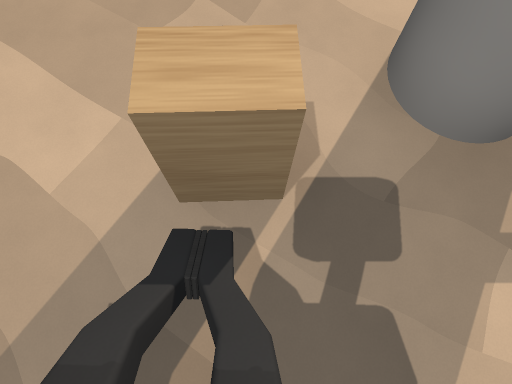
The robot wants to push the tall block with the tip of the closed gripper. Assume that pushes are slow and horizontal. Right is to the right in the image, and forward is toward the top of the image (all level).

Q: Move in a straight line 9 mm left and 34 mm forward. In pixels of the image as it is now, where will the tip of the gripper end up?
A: (187, 160)

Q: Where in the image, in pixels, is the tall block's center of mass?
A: (226, 131)

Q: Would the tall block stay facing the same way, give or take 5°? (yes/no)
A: no

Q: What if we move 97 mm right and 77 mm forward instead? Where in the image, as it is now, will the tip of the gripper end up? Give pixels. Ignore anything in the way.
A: (416, 82)
